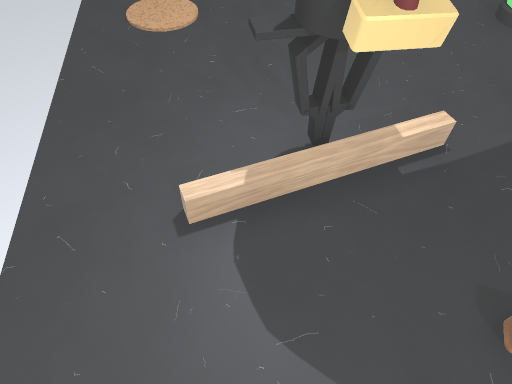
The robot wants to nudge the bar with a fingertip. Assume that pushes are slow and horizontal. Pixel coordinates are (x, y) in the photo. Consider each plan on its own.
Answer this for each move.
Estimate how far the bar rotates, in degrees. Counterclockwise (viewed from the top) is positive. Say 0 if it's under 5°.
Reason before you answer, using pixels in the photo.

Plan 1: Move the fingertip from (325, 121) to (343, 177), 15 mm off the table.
Center of mass: (327, 162)
Looking along the push, its line passes 10 mm left of the center of mass.
Pushing on the left turns it clockwise.
Answer: -15

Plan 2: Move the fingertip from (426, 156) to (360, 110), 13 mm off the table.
Center of mass: (327, 162)
Looking along the push, its line passes 81 mm right of the center of mass.
Pushing on the right turns it counterclockwise.
Answer: 29
